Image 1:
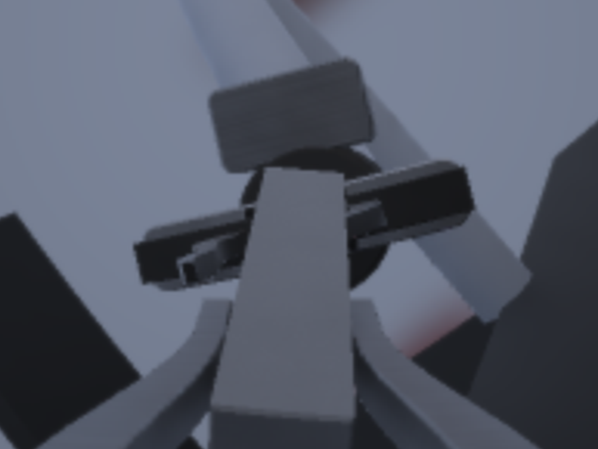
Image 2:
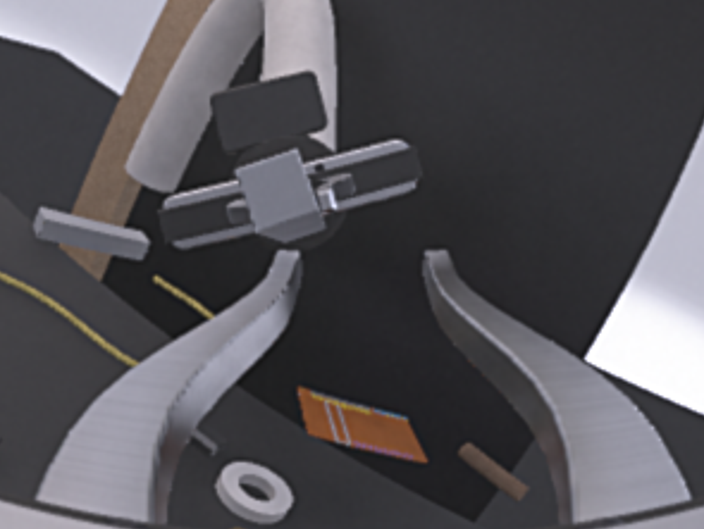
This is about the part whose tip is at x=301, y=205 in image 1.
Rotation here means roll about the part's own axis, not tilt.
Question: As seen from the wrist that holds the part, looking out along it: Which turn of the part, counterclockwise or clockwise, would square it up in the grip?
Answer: Counterclockwise

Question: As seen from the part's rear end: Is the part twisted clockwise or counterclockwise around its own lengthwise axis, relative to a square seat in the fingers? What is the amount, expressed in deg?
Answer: Clockwise, 4°

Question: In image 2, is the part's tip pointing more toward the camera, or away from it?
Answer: Toward
